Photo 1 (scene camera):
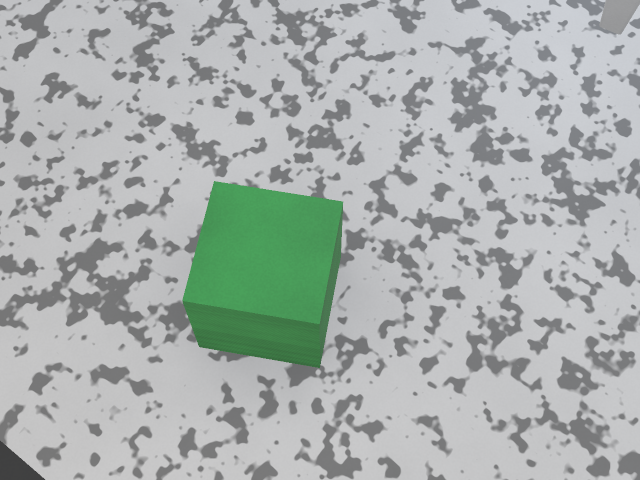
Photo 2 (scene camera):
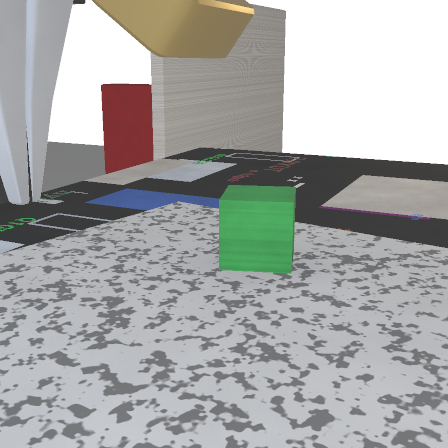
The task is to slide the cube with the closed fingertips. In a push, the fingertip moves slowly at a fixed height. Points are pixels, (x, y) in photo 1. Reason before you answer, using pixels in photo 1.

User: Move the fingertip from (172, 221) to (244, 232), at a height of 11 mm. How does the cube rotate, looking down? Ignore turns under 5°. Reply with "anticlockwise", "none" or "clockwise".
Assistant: Center of mass: (268, 277)
Looking along the push, its line passes 20 mm left of the center of mass.
Pushing on the left turns it clockwise.
Answer: clockwise
